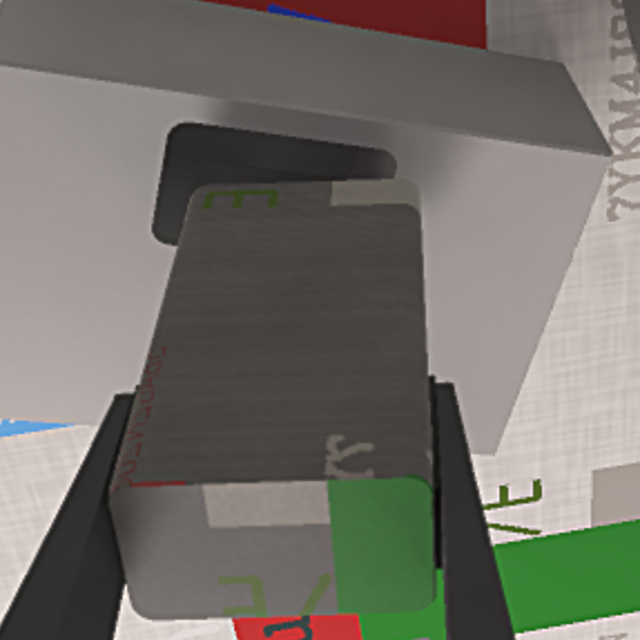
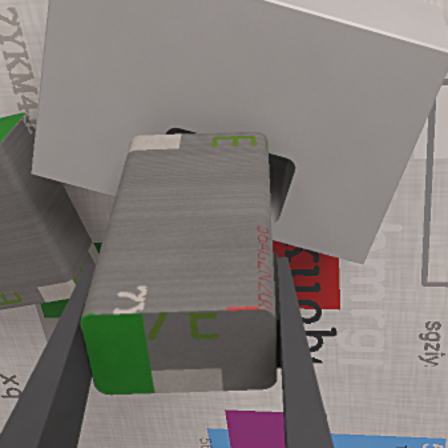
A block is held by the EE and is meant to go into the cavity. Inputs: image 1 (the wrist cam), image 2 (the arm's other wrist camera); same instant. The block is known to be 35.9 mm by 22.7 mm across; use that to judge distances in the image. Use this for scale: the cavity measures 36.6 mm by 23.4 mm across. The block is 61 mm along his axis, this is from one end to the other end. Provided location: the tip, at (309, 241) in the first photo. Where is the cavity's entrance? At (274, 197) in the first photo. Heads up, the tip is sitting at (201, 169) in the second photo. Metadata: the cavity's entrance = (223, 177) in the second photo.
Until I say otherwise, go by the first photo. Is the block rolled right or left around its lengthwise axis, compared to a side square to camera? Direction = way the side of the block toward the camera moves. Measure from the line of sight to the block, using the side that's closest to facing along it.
Left

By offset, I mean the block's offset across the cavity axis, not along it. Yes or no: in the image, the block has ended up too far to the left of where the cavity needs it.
No

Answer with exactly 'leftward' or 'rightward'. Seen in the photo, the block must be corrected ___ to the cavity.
leftward

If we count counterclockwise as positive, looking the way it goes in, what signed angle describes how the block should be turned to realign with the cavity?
-16°

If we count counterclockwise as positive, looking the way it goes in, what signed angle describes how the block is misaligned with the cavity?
16°

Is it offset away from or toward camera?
Away

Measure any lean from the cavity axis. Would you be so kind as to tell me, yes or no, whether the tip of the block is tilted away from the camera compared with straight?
Yes

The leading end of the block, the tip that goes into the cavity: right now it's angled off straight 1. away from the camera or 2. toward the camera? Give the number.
1
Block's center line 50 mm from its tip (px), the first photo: (285, 477)
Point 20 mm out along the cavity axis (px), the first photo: (280, 274)
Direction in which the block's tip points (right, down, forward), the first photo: [-0.02, -0.50, 0.86]
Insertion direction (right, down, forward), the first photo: [-0.15, -0.52, 0.84]
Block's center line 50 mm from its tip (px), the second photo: (186, 309)
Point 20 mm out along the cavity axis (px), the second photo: (211, 221)
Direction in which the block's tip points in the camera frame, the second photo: [-0.02, -0.50, 0.86]
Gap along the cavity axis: 0.5 cm
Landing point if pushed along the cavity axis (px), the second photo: (204, 159)
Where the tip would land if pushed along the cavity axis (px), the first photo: (307, 223)
